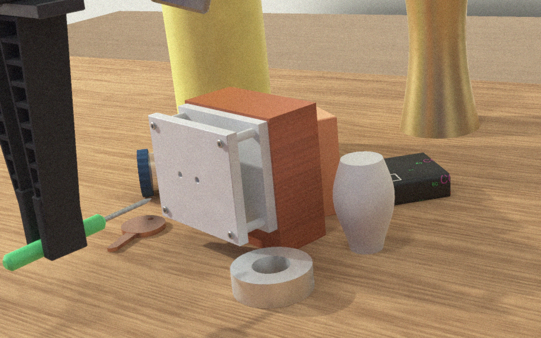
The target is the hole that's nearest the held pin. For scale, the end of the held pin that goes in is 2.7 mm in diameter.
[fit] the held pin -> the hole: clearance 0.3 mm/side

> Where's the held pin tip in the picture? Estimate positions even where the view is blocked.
[151, 198]

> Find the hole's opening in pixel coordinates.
[196, 180]

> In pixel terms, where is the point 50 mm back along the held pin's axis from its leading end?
[73, 234]

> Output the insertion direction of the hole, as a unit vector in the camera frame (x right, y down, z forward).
[0.74, -0.29, 0.61]

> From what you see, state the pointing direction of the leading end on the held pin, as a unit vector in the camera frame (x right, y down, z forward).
[0.69, -0.33, 0.64]

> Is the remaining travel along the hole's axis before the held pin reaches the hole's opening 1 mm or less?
No

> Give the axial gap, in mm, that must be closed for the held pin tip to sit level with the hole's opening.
32 mm

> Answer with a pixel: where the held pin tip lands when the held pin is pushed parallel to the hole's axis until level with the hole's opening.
[197, 181]

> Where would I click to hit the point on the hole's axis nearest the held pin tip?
[150, 197]

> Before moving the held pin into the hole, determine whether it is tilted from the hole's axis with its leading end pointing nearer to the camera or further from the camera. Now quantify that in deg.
Further, 2°

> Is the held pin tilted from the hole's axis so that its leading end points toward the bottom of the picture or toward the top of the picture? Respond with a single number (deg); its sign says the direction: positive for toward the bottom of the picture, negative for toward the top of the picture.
-3
